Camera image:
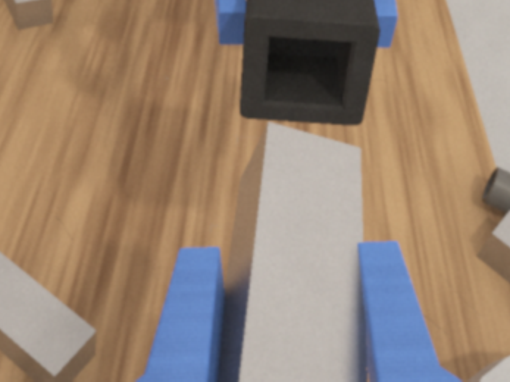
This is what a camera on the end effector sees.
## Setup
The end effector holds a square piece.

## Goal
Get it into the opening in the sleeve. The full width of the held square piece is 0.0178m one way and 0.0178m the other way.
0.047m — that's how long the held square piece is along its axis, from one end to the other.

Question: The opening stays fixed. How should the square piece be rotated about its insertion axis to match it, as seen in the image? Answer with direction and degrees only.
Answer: counterclockwise 15 degrees
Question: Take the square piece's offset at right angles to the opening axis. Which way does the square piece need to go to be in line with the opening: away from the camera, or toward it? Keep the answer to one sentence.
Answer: It needs to go away from the camera.
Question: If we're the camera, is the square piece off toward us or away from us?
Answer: toward us
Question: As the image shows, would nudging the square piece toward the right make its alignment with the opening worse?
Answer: No
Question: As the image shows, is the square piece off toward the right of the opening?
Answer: No
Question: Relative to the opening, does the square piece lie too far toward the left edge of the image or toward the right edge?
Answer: It lies too far toward the left edge.
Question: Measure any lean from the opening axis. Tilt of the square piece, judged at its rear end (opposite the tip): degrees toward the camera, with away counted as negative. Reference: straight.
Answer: -6°
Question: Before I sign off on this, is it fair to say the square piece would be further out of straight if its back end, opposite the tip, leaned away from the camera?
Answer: Yes
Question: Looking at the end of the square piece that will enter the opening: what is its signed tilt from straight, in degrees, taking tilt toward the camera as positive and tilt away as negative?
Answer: 6°
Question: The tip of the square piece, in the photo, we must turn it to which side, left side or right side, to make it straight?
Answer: left
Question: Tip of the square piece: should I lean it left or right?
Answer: Left.
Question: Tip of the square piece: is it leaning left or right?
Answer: Right.
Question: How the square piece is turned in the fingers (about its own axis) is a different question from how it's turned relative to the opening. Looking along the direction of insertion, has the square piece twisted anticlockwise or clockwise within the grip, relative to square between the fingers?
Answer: clockwise
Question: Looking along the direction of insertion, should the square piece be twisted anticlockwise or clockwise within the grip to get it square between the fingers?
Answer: anticlockwise
